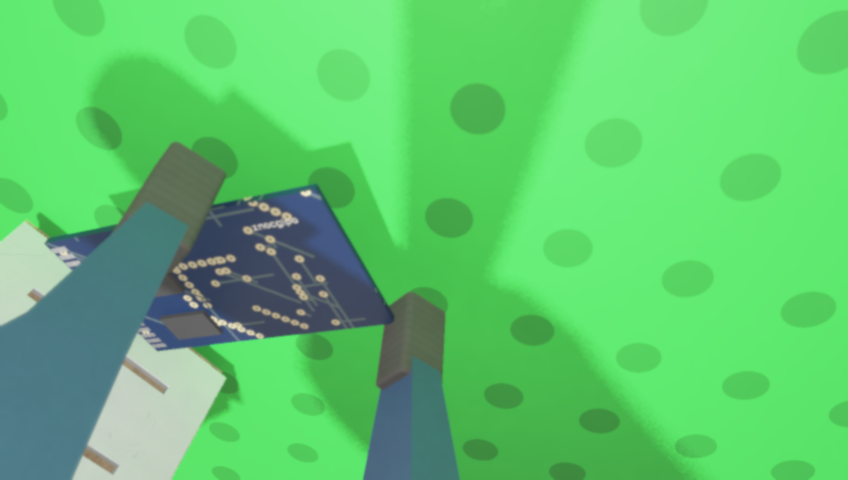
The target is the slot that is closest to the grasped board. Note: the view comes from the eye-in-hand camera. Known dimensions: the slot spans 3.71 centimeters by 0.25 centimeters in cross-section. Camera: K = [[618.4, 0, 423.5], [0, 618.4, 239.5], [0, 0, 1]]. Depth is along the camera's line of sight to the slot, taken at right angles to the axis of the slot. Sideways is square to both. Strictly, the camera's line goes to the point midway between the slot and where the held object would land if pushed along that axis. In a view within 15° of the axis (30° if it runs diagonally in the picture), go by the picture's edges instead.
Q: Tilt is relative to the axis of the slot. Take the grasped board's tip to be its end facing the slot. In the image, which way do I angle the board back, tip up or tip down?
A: Tip down
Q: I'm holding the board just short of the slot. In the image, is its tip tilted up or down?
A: Up
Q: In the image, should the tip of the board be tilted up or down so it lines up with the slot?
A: down
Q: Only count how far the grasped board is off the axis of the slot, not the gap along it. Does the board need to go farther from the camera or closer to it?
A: Farther from the camera, by 1.3 mm.
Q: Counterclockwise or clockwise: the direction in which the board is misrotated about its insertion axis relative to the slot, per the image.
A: counterclockwise
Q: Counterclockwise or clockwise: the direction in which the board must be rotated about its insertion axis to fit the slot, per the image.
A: clockwise
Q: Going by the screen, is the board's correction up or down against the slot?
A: The correction is down on the screen.
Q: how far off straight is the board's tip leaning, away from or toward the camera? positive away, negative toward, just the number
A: -5°
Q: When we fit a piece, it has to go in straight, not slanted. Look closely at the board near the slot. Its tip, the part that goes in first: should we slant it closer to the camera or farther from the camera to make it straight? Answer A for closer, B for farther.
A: B
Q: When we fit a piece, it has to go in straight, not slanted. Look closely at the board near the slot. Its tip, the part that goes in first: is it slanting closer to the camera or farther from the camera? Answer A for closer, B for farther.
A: A
